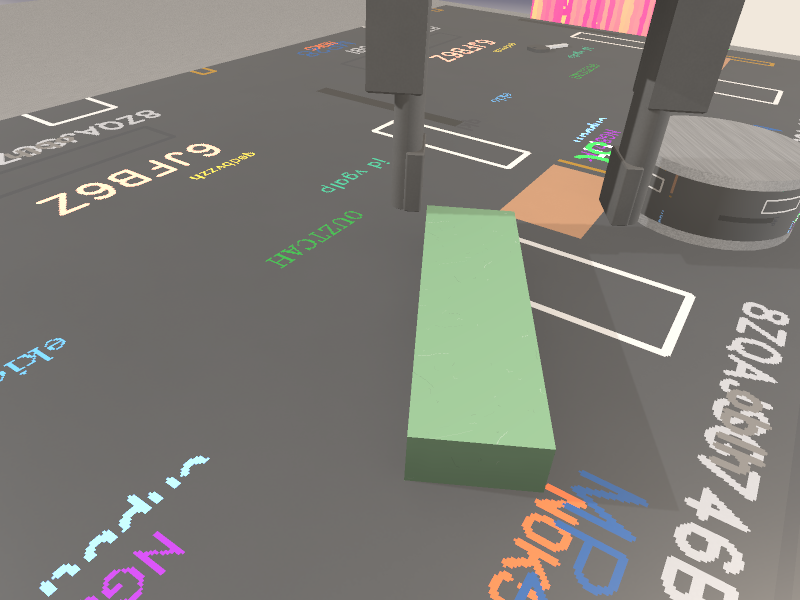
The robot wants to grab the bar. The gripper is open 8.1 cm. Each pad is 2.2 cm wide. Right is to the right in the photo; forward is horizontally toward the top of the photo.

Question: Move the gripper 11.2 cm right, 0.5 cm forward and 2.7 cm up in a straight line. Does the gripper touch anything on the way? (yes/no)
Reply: yes
